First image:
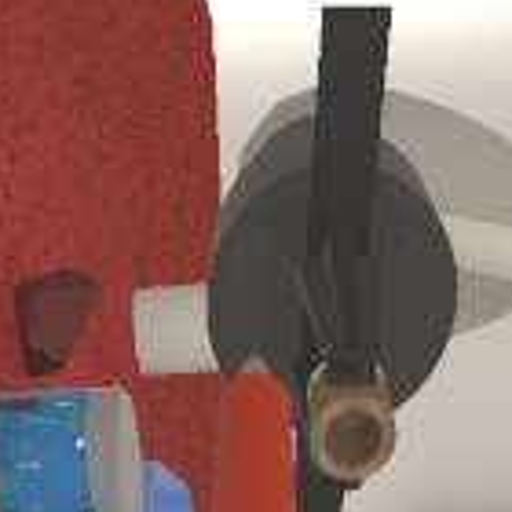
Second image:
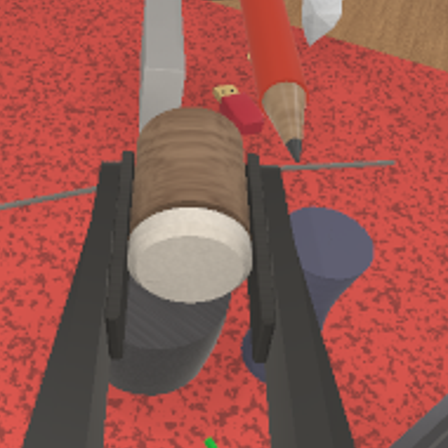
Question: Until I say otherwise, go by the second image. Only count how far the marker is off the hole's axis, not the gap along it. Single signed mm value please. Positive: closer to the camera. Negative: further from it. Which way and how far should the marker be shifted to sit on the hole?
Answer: 26

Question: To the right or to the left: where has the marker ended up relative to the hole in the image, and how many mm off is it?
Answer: To the right, 21 mm

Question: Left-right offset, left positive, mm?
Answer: -21 mm

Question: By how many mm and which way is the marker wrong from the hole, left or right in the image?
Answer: 21 mm right

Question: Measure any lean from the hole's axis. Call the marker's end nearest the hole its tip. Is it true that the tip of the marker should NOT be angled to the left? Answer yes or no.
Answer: no

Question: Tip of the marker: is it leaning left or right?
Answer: Right.

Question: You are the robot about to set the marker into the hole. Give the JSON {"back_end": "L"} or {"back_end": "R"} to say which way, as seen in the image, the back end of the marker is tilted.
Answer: {"back_end": "L"}
